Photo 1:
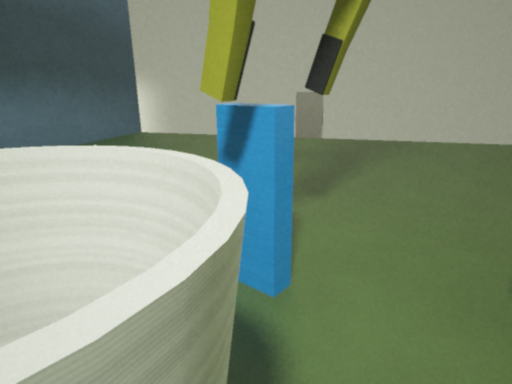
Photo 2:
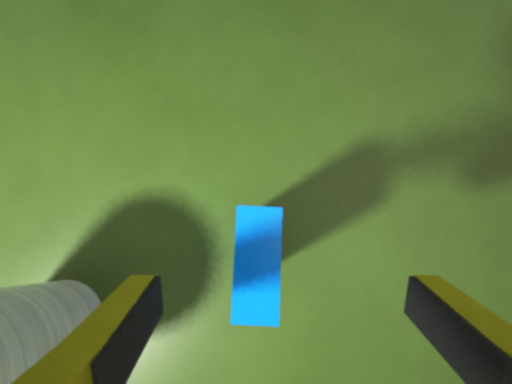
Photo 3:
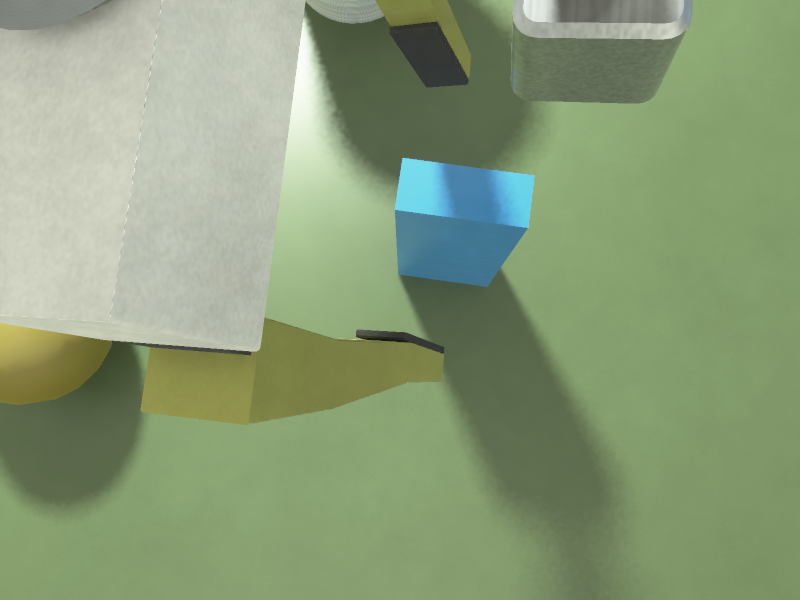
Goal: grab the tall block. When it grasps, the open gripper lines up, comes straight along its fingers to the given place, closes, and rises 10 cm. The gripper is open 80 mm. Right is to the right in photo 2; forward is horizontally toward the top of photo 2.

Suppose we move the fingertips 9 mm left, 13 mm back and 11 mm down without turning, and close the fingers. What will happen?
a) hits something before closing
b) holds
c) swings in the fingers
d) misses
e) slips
b
